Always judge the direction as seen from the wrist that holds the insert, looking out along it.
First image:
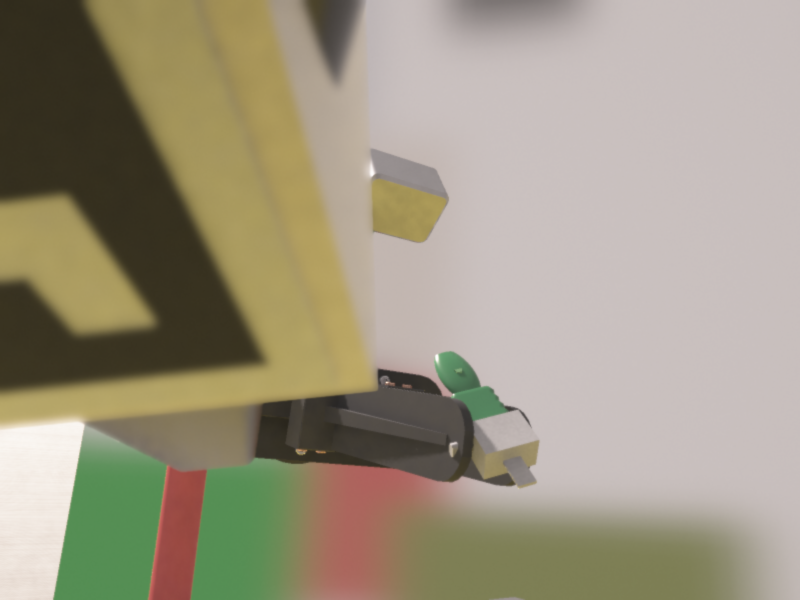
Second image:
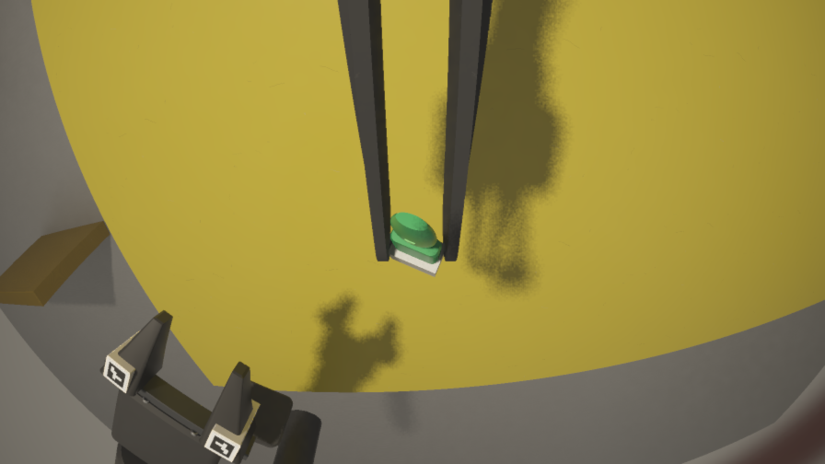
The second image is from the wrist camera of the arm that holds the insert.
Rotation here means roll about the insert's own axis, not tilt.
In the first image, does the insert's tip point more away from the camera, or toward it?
Toward

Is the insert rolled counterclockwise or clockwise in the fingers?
Clockwise

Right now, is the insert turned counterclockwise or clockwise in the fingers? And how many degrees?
Clockwise, 24°
